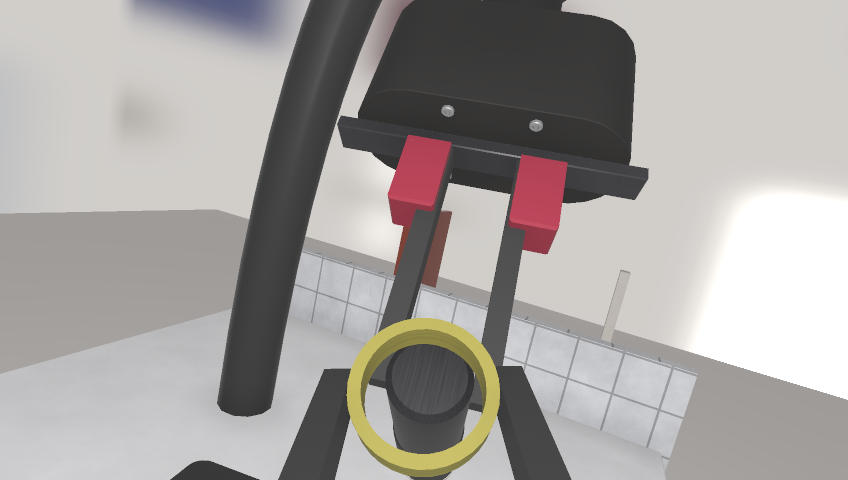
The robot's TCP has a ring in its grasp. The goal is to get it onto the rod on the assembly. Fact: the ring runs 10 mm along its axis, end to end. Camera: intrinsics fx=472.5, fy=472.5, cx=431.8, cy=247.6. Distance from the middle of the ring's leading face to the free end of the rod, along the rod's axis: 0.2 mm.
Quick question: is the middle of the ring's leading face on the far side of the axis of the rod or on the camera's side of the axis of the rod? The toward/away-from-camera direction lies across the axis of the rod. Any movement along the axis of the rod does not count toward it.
camera's side
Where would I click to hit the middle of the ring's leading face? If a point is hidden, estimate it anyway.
(423, 399)
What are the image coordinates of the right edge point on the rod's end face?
(467, 375)
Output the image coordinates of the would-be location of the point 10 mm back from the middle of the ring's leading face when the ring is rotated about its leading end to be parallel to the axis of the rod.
(423, 387)
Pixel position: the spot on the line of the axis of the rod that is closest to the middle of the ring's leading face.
(429, 375)
